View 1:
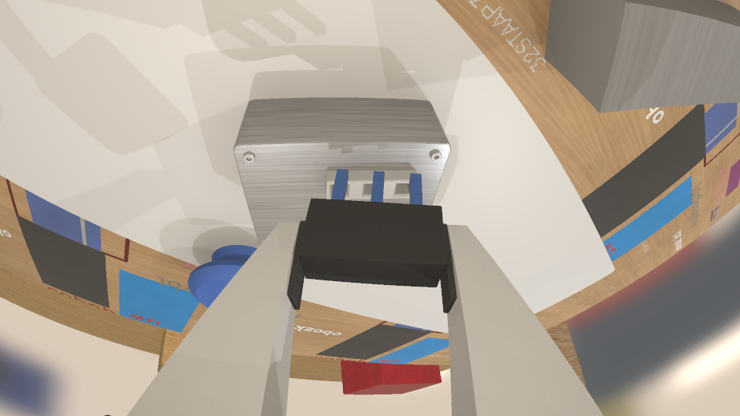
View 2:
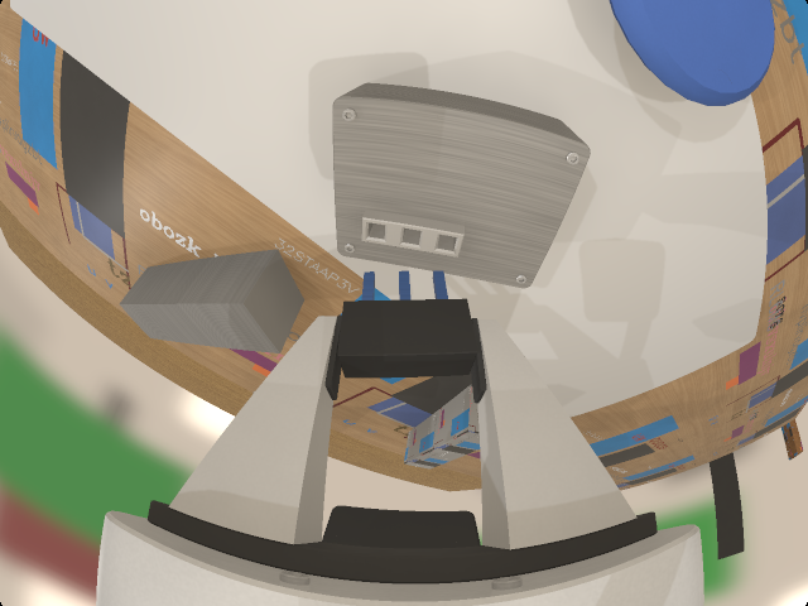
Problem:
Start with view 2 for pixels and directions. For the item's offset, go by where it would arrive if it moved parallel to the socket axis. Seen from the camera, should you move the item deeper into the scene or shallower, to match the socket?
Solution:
Shallower
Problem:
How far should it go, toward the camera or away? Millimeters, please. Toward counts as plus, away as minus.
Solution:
+12.6 mm
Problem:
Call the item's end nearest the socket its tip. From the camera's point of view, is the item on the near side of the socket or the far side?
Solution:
The far side.
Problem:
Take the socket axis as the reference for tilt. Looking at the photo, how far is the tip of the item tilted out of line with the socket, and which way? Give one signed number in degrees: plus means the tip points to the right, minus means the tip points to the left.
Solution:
-10°
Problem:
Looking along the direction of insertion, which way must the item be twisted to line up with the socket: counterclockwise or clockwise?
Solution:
clockwise
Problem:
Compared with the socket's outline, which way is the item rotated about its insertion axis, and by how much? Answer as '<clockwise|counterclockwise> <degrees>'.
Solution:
counterclockwise 5
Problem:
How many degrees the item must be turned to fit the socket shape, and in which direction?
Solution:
5° clockwise
